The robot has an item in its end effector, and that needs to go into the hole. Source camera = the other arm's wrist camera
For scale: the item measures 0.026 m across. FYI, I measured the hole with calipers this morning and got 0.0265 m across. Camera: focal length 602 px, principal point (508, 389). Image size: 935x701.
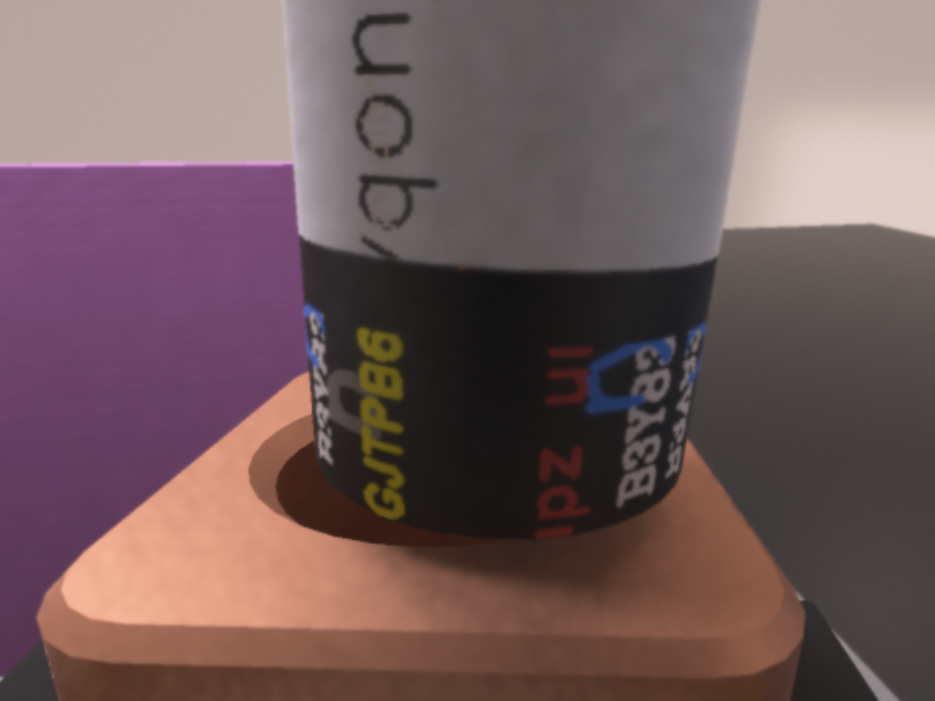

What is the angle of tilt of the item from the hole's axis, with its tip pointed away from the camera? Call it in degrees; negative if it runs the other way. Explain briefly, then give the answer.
Tip at (499, 440)
20 mm back along its center line: (513, 148)
If it were straight, that would be at (504, 148)
The difference has a component of 1.6 px nearer to the camera
At about 1.52 px/mm, that's 1.6 / 1.52 = 1.1 mm
Its back end leans asin(1.1 / 20) = 3° that way, so its tip points further from the camera
Answer: 3
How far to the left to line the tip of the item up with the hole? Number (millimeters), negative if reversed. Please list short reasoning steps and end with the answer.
Tip at (499, 440), hole at (444, 446)
Gap along the axis ≈ 2.6 mm
Pushed straight in, it lands at (499, 471)
Its miss has a component of 54.3 px to the right
Scale that way ≈ 12.74 px/mm
Offset = 54.3 / 12.74 = 4.3 mm
Answer: 4.3
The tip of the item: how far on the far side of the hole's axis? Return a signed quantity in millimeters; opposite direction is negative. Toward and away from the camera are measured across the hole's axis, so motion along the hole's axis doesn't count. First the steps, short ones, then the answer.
Tip at (499, 440), hole at (444, 446)
Gap along the axis ≈ 2.6 mm
Pushed straight in, it lands at (499, 471)
Its miss has a component of 25.7 px nearer to the camera
Scale that way ≈ 5.28 px/mm
Offset = 25.7 / 5.28 = 4.9 mm
Answer: -4.9
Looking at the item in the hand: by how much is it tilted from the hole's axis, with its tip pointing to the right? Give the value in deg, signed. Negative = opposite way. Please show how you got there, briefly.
Tip at (499, 440)
20 mm back along its center line: (513, 148)
If it were straight, that would be at (504, 148)
The difference has a component of 7.9 px to the right
At about 15.9 px/mm, that's 7.9 / 15.9 = 0.5 mm
Its back end leans asin(0.5 / 20) = 1° that way, so its tip points to the left
Answer: -1
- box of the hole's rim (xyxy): [273, 395, 607, 530]
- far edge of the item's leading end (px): (493, 379)
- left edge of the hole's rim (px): (281, 446)
